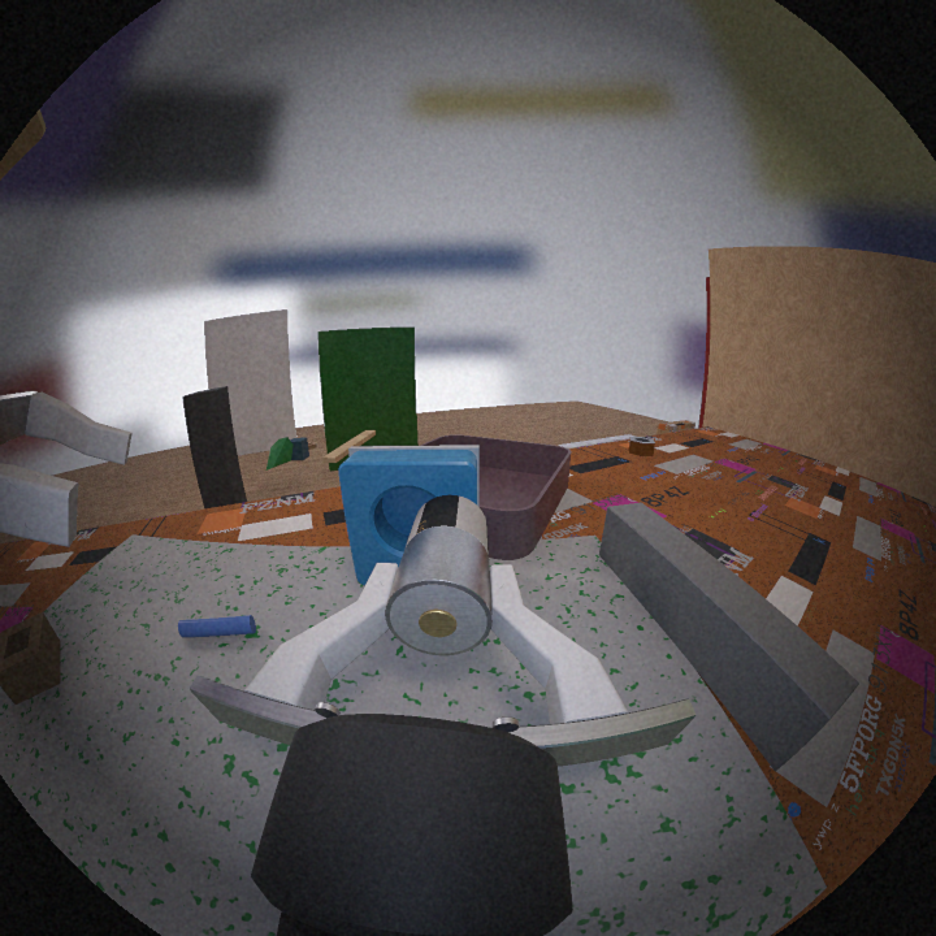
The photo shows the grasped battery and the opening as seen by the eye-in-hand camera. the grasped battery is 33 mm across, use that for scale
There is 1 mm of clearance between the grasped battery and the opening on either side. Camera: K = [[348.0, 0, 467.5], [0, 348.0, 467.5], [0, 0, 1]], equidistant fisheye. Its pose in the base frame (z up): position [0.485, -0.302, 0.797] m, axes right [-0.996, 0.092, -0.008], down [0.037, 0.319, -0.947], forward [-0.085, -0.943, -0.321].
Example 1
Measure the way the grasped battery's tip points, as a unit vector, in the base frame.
[-0.11, -0.99, 0.00]
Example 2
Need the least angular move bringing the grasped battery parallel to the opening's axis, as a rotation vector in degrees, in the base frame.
[0, 0, 0]
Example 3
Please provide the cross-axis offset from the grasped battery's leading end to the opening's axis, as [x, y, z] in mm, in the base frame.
[19.5, -2.2, 0.5]
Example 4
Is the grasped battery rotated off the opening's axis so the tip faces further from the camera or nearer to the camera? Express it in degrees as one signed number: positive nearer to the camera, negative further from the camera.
0
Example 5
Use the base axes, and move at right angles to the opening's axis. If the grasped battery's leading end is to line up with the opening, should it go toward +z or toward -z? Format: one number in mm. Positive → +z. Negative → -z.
0.5
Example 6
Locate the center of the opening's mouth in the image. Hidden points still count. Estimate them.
(409,524)
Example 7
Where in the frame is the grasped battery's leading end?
(450,527)
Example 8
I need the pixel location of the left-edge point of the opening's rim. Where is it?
(373,514)
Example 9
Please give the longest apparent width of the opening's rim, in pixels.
75 px
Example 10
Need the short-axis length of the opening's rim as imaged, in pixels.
64 px
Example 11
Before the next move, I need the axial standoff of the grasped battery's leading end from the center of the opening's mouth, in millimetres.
2.0 mm
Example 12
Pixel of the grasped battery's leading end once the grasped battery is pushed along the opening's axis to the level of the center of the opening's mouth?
(451,525)
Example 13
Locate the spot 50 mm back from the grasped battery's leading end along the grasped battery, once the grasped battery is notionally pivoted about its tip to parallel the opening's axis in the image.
(440,599)
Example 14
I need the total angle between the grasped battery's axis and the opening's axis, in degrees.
0°
